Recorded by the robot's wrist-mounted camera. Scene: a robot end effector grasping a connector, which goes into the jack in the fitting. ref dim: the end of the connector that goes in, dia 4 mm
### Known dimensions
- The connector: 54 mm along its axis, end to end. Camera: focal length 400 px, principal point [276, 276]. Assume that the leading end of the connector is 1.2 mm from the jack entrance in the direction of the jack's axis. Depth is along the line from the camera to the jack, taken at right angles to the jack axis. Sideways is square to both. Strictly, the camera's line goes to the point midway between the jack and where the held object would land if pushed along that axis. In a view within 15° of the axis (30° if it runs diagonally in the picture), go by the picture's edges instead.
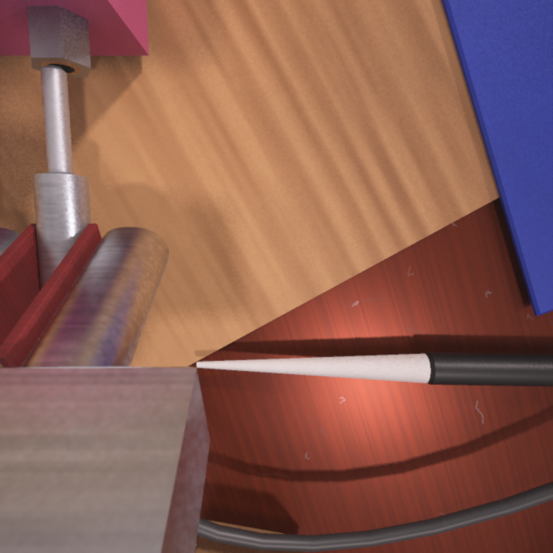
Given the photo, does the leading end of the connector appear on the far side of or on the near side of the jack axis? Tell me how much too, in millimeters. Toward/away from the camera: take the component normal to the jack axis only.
near side, 3.0 mm

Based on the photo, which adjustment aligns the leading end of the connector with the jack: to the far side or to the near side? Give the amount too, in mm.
far side, 3.0 mm

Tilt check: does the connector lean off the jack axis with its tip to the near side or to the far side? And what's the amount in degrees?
0°

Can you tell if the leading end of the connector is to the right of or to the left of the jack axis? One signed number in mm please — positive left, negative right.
+1.2

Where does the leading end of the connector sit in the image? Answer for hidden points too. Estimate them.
[53, 68]

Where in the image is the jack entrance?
[61, 68]

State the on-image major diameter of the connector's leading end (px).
19 px

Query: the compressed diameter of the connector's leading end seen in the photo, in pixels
5 px

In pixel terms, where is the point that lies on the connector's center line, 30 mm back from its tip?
[65, 244]

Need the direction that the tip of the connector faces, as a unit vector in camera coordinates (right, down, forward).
[0.00, -0.99, -0.13]

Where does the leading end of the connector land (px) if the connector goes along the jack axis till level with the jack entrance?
[52, 60]

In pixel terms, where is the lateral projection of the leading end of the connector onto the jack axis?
[61, 75]

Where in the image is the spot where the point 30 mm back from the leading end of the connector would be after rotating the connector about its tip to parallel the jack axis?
[65, 244]
